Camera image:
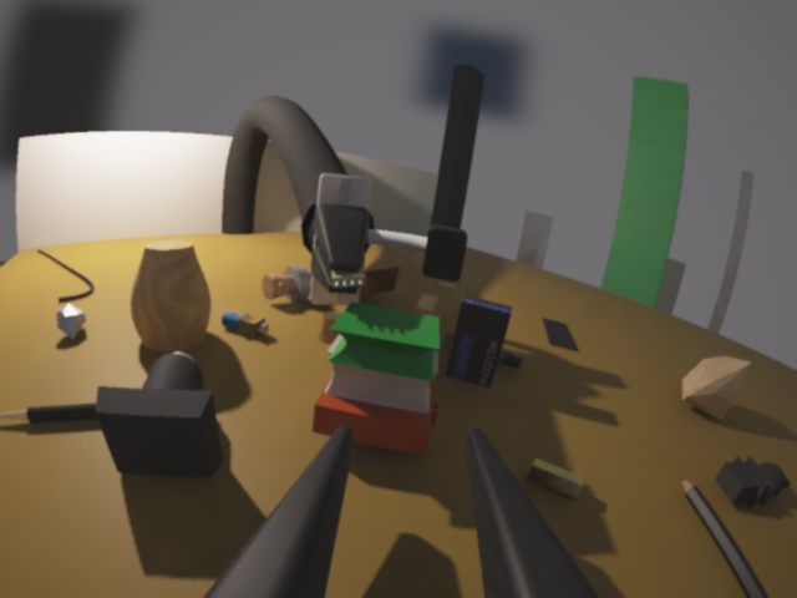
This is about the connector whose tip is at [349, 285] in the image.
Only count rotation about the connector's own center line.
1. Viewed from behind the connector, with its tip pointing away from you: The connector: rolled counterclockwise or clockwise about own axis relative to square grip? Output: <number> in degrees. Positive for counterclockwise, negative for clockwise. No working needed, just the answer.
-8

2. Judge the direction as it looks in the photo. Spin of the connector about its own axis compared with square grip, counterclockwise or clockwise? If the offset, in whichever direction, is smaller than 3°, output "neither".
counterclockwise
